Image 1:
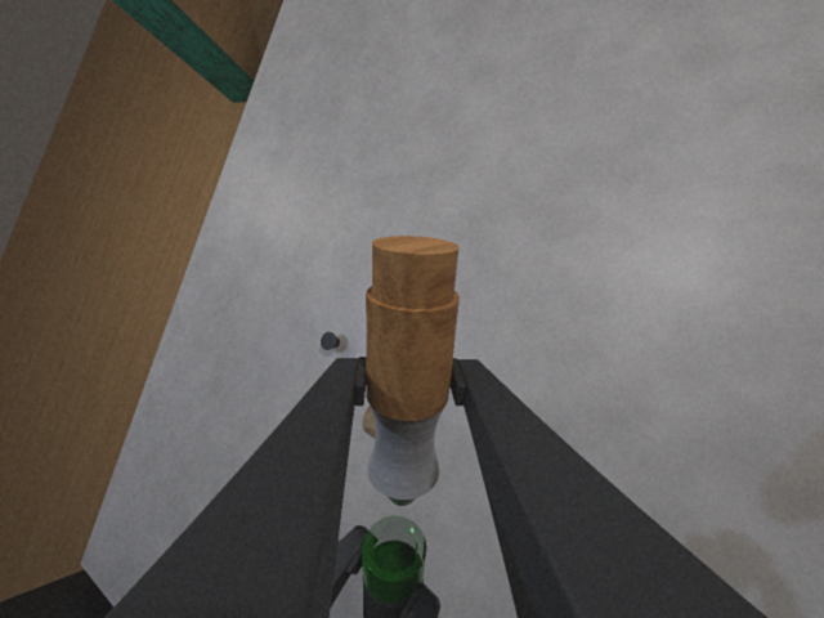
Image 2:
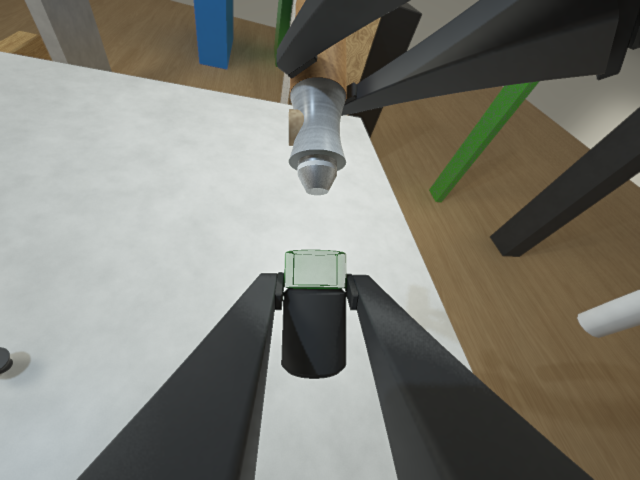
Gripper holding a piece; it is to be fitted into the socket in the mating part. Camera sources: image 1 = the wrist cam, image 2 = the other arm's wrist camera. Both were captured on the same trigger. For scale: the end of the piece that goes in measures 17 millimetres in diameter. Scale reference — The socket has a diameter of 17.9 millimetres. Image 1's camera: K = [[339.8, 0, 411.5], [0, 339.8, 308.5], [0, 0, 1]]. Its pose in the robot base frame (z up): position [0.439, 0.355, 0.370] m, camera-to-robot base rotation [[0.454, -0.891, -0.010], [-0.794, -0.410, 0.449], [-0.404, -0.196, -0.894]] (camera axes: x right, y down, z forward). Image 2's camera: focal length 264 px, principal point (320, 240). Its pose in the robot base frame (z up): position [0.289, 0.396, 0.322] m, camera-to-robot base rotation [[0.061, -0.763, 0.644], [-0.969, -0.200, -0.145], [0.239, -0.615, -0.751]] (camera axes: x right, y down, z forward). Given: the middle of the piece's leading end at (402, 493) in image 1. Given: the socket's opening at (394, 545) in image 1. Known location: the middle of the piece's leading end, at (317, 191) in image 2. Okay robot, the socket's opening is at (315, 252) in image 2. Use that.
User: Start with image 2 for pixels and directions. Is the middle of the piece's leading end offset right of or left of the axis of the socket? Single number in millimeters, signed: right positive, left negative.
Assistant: 0.2

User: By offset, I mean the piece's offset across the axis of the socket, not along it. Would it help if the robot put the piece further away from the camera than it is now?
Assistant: No

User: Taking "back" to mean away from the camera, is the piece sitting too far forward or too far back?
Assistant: too far back
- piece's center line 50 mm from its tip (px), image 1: (408, 376)
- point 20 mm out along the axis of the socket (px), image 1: (396, 509)
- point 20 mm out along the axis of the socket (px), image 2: (316, 204)
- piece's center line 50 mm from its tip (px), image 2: (318, 85)
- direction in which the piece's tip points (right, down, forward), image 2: [-0.01, 0.99, -0.15]
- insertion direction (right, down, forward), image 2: [-0.01, 0.99, -0.14]
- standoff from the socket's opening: 26.3 mm
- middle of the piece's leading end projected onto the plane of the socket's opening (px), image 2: (316, 253)
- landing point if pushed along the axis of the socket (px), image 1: (399, 541)

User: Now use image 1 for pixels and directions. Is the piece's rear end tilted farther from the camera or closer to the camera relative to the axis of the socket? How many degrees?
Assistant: 0 degrees

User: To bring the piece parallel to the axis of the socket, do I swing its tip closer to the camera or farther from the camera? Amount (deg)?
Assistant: 0 degrees

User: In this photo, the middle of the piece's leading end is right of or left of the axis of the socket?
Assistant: right

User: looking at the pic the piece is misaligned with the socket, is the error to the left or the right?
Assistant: to the right
